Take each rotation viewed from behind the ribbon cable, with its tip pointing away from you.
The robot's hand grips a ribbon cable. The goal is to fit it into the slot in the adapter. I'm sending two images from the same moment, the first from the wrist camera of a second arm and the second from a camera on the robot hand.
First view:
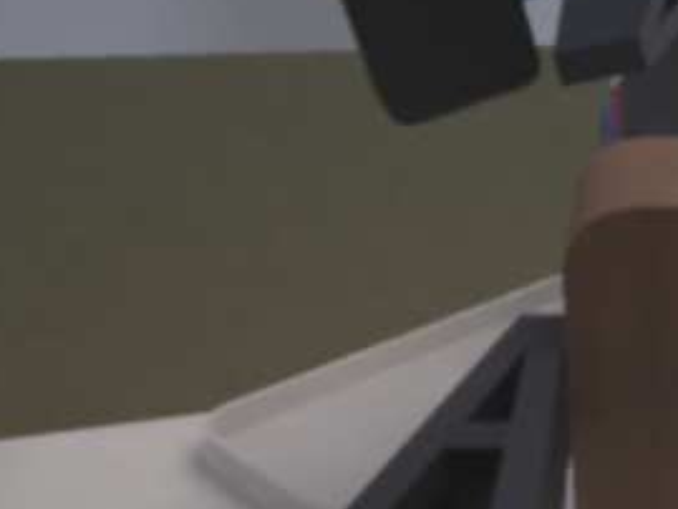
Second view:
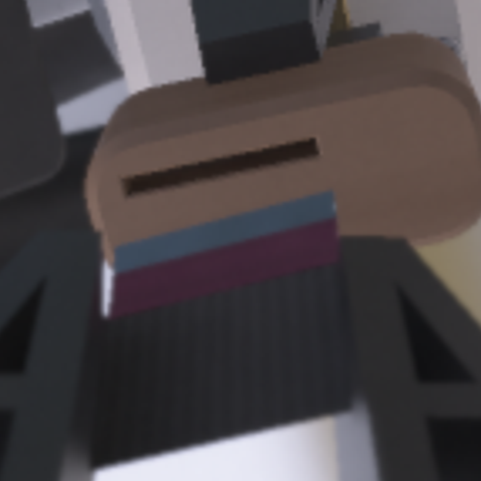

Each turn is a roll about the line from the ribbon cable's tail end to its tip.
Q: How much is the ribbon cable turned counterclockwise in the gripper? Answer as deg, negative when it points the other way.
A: 18
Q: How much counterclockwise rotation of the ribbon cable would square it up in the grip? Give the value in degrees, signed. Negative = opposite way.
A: -18
